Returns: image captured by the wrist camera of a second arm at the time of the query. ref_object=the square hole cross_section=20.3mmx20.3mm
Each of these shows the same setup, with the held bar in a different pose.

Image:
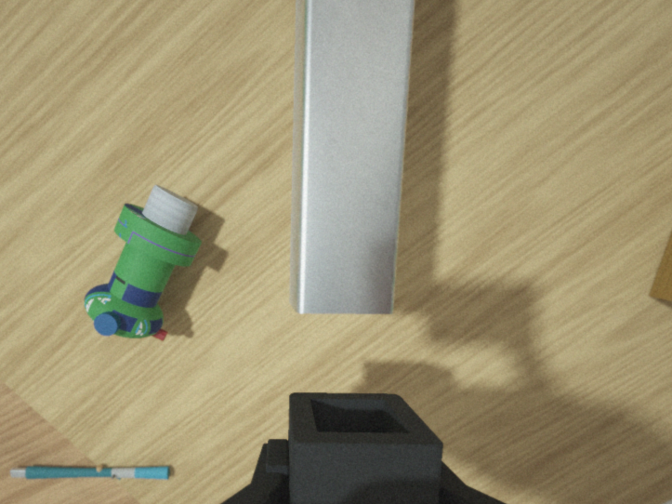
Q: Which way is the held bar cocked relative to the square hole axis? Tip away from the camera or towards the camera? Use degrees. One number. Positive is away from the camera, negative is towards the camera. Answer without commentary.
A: 1
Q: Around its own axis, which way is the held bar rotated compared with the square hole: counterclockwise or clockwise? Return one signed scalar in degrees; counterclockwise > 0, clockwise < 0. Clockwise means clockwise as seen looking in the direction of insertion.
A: 3
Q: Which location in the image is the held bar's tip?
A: [336, 307]
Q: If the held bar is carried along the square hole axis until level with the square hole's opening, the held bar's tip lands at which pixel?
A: [331, 417]
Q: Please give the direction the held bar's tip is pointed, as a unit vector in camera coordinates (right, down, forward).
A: [-0.02, 0.98, 0.17]

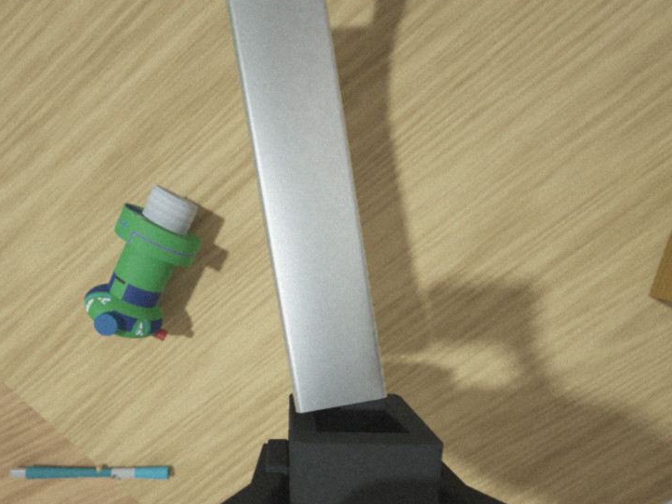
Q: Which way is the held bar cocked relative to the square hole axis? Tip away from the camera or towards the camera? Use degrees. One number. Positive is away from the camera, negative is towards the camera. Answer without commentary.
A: -3
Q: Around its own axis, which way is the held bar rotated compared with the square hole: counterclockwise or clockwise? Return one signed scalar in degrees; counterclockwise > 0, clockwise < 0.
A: 1
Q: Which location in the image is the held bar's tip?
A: [335, 393]
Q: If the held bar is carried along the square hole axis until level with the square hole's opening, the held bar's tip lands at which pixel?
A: [334, 413]
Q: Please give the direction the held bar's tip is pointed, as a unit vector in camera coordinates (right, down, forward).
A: [0.17, 0.98, 0.08]

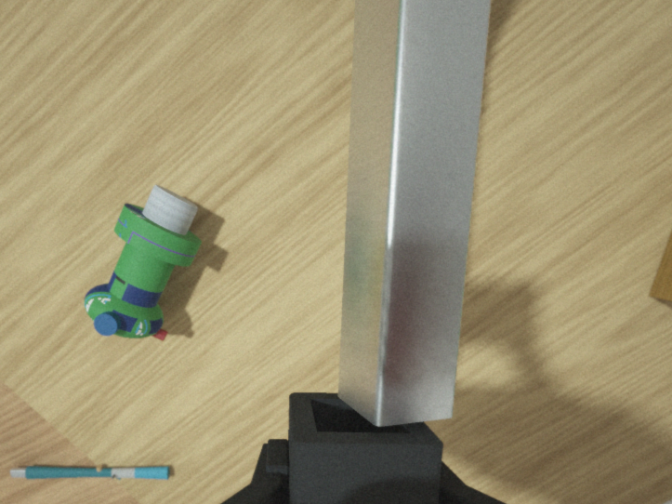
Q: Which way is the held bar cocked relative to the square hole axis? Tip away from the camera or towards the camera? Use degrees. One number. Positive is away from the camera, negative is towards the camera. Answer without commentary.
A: 0
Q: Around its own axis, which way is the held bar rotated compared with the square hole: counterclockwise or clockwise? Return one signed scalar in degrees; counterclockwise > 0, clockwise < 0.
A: 17
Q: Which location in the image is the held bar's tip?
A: [391, 405]
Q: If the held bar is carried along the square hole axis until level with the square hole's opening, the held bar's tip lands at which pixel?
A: [390, 414]
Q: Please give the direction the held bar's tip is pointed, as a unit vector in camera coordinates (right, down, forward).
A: [-0.02, 0.99, 0.15]

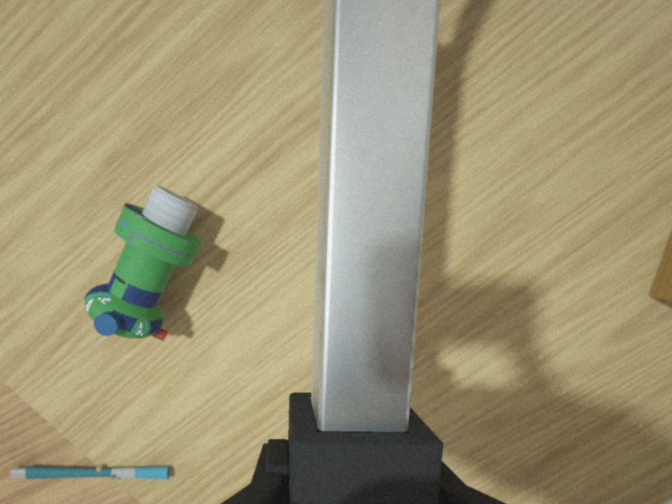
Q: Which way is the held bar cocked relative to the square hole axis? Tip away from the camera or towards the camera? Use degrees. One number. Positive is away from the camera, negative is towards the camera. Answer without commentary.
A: 0
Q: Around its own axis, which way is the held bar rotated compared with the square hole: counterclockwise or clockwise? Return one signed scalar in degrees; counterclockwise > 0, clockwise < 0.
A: 0
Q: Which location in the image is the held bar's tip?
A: [354, 413]
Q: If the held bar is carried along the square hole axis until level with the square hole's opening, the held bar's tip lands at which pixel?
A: [354, 414]
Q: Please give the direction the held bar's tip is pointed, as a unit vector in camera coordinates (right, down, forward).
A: [-0.02, 0.99, 0.15]

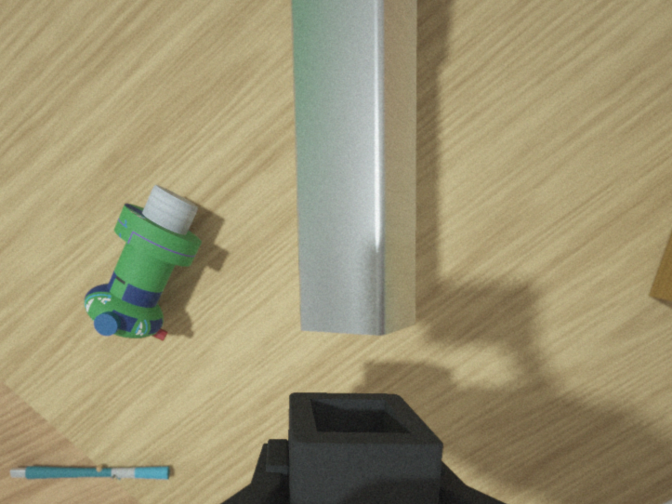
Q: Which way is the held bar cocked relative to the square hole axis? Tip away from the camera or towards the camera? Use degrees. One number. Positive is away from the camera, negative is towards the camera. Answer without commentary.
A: -1
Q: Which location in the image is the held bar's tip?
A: [358, 327]
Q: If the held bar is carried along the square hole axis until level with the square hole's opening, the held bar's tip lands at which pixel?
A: [354, 416]
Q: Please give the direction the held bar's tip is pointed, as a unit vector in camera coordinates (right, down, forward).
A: [0.04, 0.99, 0.12]

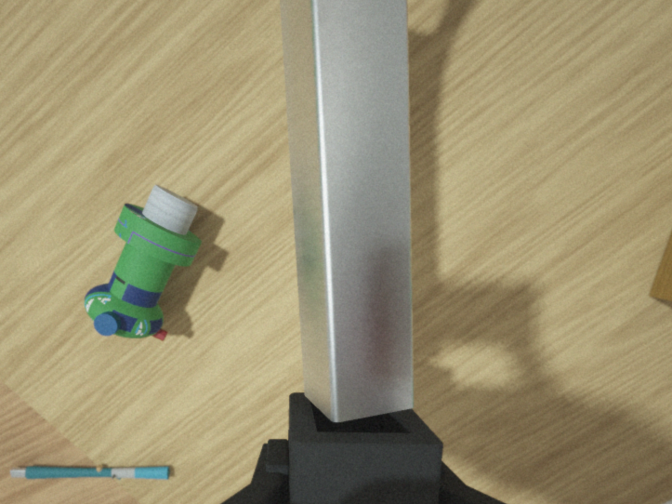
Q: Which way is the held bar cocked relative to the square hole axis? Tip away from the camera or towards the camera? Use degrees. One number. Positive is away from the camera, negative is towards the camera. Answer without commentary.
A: 1
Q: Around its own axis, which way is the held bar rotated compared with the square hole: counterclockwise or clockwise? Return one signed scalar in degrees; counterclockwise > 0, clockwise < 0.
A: 15
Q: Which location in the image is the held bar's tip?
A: [355, 400]
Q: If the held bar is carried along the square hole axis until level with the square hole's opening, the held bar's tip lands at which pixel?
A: [354, 414]
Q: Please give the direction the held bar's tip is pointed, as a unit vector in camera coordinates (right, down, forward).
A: [0.07, 0.99, 0.16]

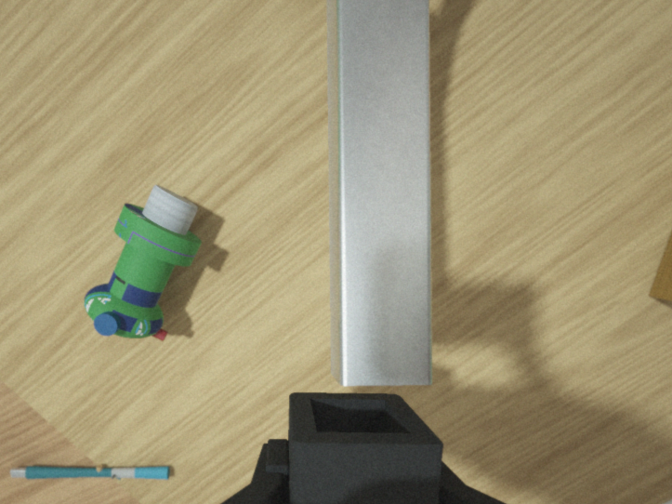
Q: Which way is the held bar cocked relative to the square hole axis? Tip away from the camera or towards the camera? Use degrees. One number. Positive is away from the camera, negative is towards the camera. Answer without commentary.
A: -8
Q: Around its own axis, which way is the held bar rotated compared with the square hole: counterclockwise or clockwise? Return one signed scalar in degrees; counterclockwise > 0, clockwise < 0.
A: -2
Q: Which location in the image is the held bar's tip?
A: [376, 377]
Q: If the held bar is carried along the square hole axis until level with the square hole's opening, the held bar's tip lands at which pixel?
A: [374, 414]
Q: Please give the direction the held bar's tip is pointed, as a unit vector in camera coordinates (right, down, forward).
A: [0.01, 1.00, 0.01]

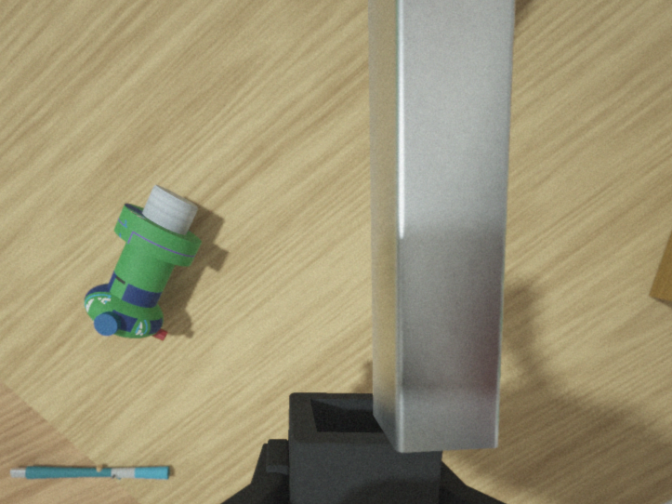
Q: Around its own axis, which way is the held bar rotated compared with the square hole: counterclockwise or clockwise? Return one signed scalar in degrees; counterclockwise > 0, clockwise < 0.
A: 0
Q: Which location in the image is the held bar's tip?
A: [428, 428]
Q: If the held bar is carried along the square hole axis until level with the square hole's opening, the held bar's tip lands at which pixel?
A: [428, 432]
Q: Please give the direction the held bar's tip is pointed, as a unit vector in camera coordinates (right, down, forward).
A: [0.05, 0.99, 0.15]
